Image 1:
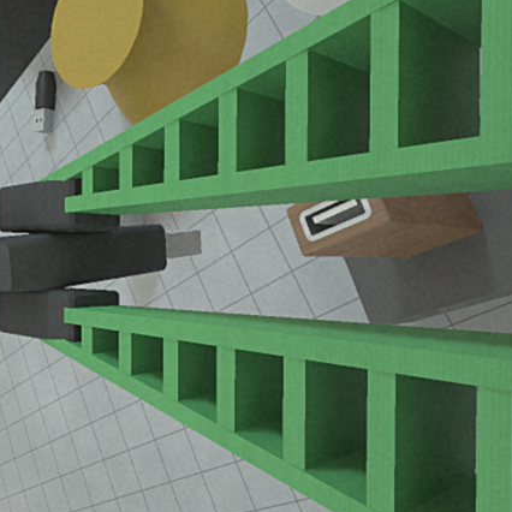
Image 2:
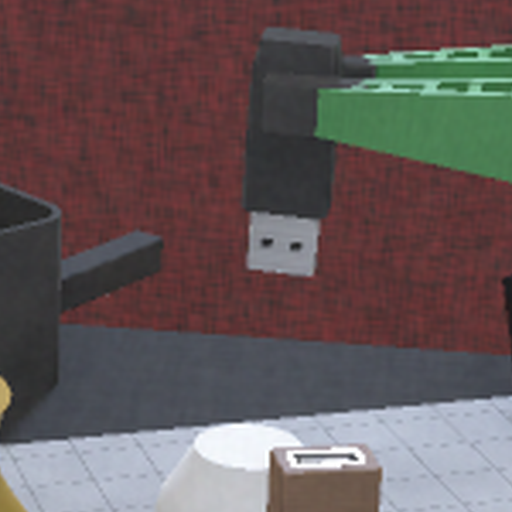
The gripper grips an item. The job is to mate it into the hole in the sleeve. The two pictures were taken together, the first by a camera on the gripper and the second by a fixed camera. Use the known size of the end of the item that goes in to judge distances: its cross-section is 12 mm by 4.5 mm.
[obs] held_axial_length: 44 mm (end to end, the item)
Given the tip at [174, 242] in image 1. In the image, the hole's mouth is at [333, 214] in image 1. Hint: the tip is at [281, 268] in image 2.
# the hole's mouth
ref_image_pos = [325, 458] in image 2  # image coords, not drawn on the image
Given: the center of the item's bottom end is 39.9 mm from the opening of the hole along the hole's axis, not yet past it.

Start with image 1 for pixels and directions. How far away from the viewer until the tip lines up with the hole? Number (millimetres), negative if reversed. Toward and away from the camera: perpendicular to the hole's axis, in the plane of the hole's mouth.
-9.2
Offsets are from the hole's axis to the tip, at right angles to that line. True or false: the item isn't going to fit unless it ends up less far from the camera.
True
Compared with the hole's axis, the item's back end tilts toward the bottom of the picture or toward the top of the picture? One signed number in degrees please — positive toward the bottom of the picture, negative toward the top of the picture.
5
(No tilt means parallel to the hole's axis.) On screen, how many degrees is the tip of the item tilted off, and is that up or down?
5°, up
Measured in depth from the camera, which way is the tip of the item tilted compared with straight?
Away from the camera
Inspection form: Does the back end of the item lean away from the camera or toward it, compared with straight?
The back end leans 3° toward the camera.
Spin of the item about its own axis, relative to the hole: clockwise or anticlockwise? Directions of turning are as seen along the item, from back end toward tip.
clockwise
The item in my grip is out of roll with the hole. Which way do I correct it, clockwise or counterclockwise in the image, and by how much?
Counterclockwise, by 21°.
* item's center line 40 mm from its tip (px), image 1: [6, 264]
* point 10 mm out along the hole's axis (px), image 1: [309, 212]
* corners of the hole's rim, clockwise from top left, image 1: [304, 216], [357, 192], [366, 212], [311, 236]
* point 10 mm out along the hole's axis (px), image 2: [329, 410]
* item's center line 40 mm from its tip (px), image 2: [298, 59]
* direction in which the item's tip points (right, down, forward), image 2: [-0.03, 0.88, 0.48]
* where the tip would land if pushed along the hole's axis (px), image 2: [269, 466]
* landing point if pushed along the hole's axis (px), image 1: [289, 245]
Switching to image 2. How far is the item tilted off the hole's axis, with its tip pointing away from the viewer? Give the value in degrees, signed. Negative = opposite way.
6
